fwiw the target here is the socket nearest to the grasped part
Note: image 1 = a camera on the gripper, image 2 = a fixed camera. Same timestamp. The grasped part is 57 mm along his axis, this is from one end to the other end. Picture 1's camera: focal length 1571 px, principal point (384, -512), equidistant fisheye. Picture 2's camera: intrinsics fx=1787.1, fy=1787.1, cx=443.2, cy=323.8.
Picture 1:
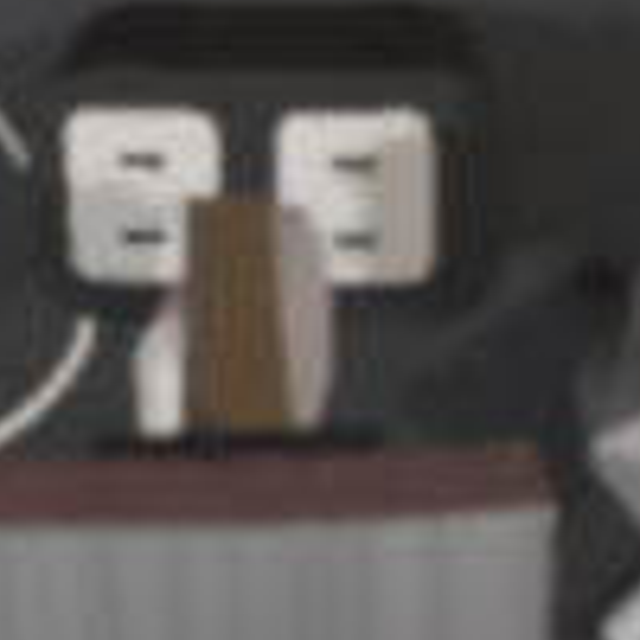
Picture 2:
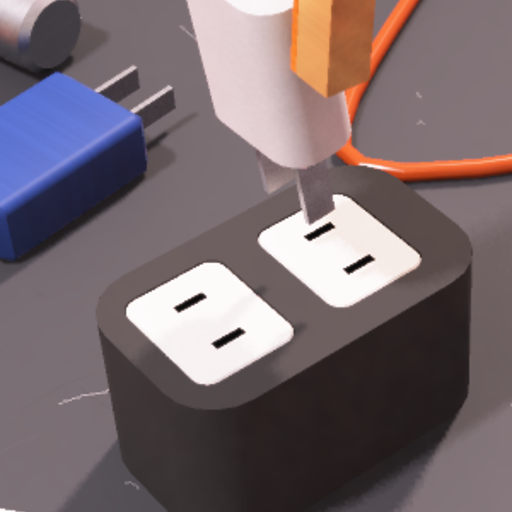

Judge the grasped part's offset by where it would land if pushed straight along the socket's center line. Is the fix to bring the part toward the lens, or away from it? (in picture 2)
Away from the lens, 5.7 mm.
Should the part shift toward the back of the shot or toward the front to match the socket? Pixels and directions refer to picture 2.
Toward the back
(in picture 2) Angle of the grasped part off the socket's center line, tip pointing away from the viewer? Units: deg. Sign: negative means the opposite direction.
2
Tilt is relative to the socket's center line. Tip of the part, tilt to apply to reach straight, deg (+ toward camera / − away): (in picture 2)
2°
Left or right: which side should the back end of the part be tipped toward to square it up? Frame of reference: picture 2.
Right
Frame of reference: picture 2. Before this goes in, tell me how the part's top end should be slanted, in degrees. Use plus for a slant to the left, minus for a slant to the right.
-6°
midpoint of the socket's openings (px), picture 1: (355, 201)
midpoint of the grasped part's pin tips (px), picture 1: (290, 251)
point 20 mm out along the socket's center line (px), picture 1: (355, 254)
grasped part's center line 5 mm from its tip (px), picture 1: (284, 264)
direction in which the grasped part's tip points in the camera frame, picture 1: [0.09, 0.10, 0.99]
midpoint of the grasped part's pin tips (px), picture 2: (300, 201)
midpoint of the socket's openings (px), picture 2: (339, 247)
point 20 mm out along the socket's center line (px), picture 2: (335, 171)
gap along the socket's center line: 17.8 mm
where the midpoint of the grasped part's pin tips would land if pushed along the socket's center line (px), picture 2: (304, 269)
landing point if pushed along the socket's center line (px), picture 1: (294, 204)
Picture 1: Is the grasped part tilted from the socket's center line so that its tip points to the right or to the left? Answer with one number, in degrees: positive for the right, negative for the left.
7
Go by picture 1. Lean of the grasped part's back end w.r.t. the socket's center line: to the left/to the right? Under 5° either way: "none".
left
